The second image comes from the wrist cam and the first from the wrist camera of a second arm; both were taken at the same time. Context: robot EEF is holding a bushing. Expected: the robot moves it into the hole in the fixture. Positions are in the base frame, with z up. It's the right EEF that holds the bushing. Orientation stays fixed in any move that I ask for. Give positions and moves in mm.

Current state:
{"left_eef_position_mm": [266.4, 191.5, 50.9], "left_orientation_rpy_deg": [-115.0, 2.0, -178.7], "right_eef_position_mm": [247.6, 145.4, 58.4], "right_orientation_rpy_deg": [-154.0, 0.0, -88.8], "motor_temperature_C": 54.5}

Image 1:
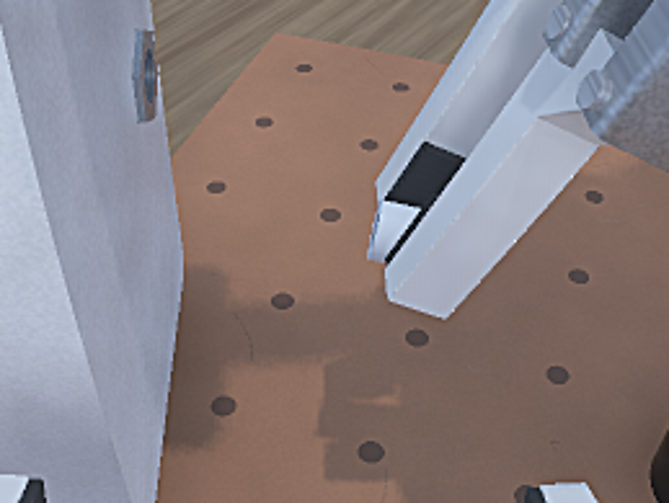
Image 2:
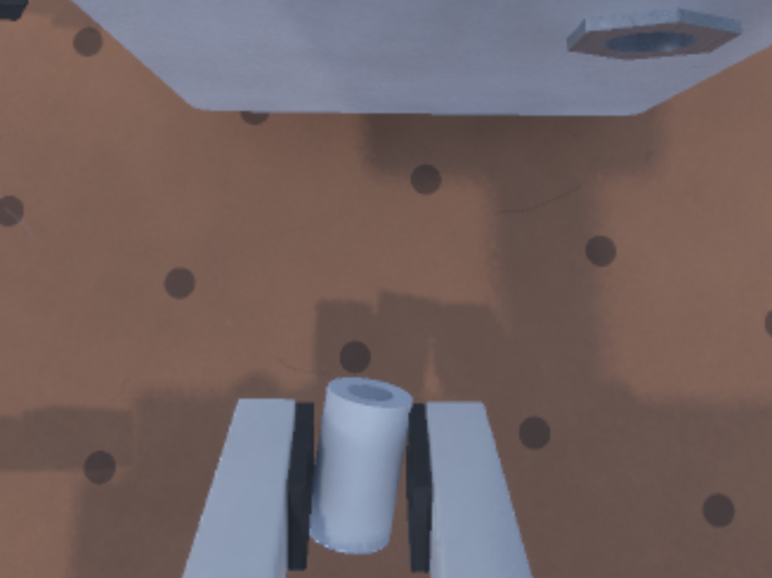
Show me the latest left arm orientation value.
[-115.0, 2.0, -178.7]
